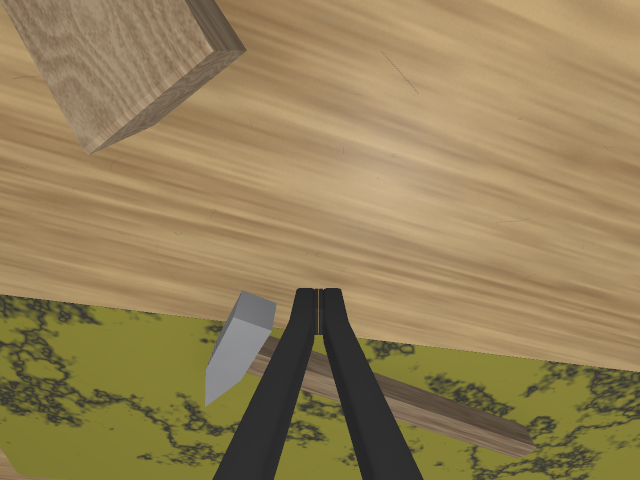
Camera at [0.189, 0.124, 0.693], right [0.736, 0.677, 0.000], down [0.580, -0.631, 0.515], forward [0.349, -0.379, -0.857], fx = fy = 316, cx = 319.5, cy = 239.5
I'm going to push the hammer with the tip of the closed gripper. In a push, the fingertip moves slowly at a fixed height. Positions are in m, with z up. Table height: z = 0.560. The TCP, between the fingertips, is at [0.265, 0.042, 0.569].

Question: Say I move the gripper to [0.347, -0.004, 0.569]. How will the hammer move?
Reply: It slides, and turns clockwise by about 20° (seen from above).
